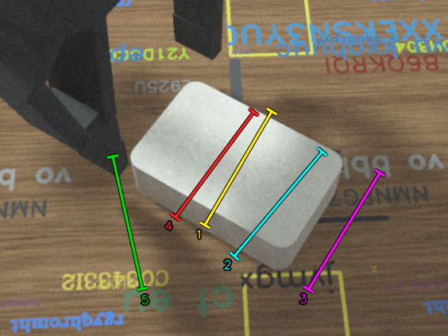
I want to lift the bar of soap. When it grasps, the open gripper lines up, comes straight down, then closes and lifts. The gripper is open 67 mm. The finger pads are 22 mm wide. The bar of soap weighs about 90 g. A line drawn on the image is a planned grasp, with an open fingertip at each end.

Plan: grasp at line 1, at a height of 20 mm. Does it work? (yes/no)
yes
